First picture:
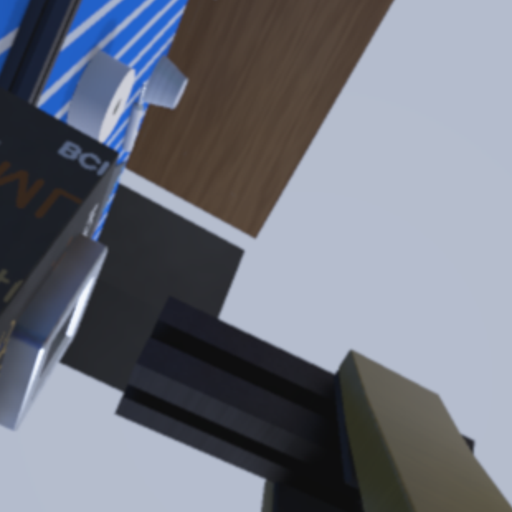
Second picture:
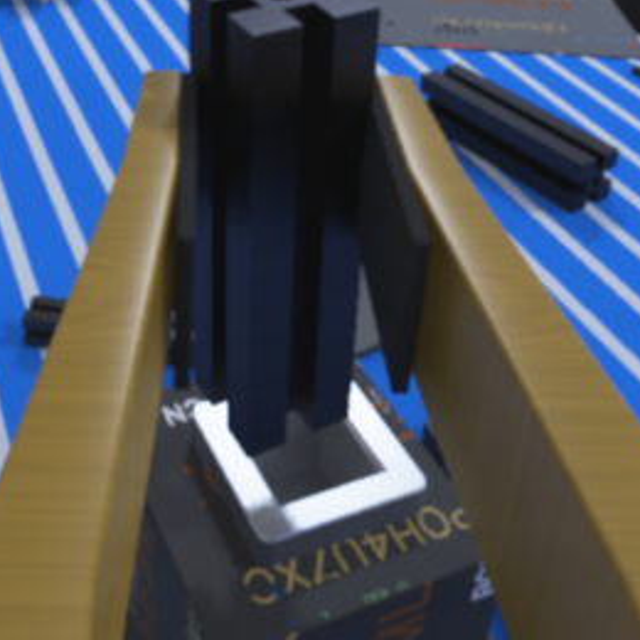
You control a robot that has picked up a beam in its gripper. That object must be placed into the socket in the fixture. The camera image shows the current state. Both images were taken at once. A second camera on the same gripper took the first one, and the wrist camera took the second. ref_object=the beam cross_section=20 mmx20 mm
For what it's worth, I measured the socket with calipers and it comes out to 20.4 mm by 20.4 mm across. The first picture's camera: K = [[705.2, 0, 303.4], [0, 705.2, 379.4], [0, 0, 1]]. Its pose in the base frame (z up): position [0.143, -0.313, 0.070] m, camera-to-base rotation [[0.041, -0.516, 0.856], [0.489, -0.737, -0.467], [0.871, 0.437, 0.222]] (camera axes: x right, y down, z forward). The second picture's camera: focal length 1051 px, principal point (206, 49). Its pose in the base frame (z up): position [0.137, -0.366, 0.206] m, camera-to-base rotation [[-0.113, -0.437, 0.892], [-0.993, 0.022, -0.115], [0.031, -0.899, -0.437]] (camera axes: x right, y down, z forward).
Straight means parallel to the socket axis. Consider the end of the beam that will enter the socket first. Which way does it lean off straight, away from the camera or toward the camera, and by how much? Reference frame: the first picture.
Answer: Away from the camera, 2°

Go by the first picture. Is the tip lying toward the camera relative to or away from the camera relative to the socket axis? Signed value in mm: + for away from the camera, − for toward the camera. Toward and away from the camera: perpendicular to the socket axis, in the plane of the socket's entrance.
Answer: -8.8

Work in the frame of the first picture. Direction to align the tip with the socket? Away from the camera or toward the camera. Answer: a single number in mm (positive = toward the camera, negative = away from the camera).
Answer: -8.8

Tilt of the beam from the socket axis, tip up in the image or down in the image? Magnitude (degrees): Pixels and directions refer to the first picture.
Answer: 1 degree down

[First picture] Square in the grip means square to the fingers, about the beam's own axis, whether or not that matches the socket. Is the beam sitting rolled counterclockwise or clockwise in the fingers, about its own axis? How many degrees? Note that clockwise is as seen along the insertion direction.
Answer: 26 degrees counterclockwise

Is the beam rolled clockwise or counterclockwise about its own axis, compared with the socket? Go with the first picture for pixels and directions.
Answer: Counterclockwise
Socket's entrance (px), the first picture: (62, 339)
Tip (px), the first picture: (141, 355)
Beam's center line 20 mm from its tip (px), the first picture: (226, 393)
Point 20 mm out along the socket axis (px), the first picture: (145, 379)
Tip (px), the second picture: (269, 398)
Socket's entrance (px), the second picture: (305, 444)
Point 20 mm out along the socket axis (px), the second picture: (313, 361)
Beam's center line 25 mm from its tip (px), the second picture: (273, 285)
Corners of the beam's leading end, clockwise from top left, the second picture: (193, 379), (290, 344), (349, 417), (246, 459)
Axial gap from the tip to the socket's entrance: 16.8 mm
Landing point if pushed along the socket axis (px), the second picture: (264, 467)
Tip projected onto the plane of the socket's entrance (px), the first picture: (67, 319)

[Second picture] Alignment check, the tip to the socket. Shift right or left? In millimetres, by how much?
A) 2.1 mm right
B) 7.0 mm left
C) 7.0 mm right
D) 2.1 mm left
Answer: C

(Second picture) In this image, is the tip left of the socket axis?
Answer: Yes
